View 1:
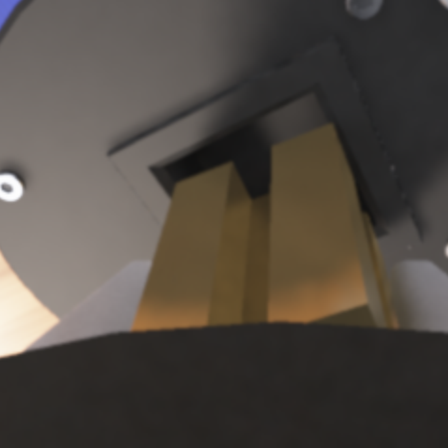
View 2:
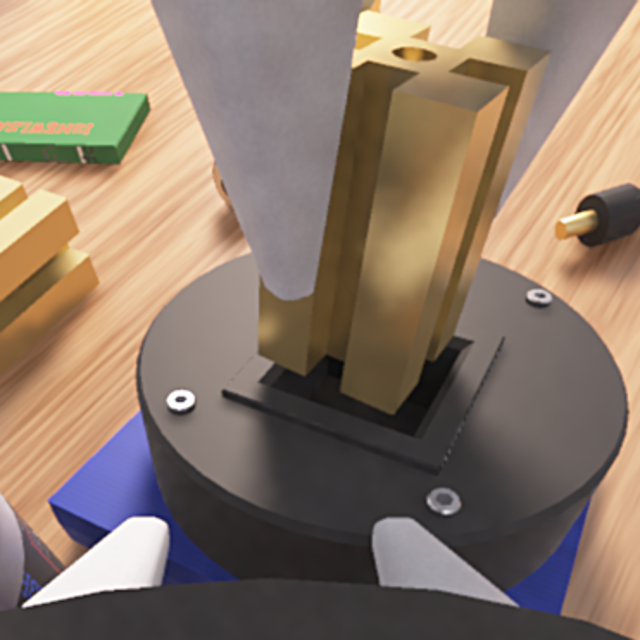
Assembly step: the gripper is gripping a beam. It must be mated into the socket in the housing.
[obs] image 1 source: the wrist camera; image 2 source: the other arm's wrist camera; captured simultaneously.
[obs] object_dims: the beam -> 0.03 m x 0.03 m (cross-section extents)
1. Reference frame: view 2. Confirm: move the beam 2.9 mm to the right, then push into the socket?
No. Tilt the beam's tail end 3° to the left, pivoting on its tip. Twist it 4° anticlockwise, as seen from its tail end. Then make that move, and push it straight in.
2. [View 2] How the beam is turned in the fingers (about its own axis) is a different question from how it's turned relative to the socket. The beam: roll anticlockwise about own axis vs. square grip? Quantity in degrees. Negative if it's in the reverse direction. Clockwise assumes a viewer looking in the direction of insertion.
22
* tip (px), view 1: x=284, y=221
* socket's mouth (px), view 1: x=274, y=201
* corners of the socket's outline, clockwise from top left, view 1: x=161, y=170, x=314, y=96, x=378, y=230, x=242, y=285
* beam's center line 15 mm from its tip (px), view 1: x=284, y=268
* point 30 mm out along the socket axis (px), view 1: x=276, y=307
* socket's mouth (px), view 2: x=370, y=361
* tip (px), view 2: x=358, y=344
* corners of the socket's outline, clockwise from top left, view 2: x=333, y=305, x=464, y=343, x=415, y=430, x=269, y=380
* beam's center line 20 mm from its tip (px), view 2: x=376, y=250
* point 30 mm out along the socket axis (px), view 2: x=393, y=213
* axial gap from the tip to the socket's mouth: 3.5 mm
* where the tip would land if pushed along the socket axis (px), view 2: x=356, y=358
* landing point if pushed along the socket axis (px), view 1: x=283, y=211
